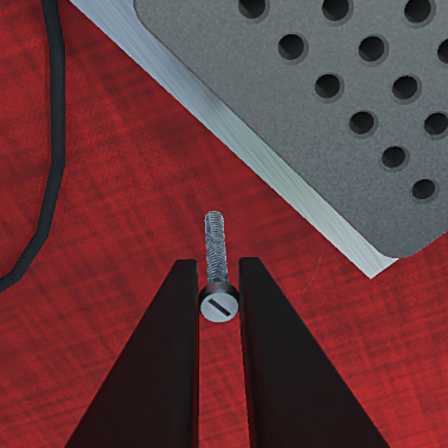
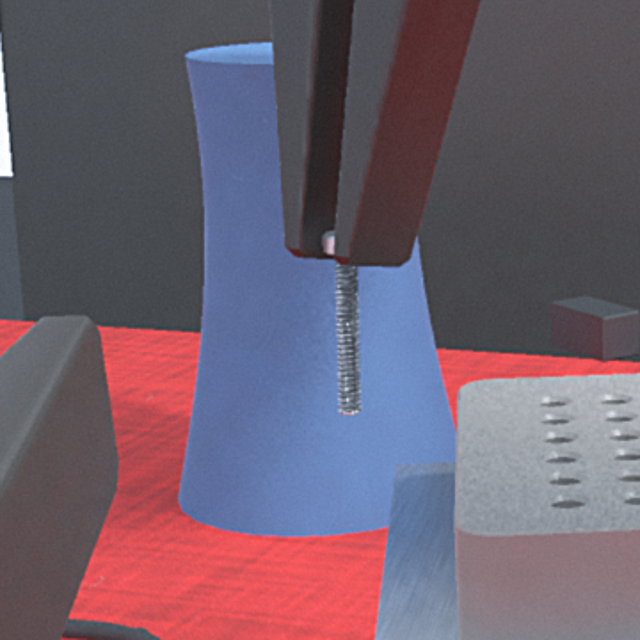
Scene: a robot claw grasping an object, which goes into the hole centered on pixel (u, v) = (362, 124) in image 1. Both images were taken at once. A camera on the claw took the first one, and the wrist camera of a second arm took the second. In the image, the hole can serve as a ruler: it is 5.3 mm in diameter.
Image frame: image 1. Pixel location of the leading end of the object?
(213, 218)
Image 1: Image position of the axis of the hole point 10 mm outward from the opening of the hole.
(370, 146)
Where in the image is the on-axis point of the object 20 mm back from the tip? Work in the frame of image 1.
(217, 272)
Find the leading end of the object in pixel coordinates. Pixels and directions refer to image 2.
(349, 411)
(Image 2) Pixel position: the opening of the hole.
(561, 457)
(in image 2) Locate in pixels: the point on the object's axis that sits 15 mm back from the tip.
(348, 326)
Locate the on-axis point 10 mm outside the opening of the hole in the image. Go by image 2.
(560, 400)
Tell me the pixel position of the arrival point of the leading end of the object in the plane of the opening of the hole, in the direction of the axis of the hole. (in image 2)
(351, 450)
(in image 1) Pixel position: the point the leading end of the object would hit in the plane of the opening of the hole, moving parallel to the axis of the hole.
(213, 201)
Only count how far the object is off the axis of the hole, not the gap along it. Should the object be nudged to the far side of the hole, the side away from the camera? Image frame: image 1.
No
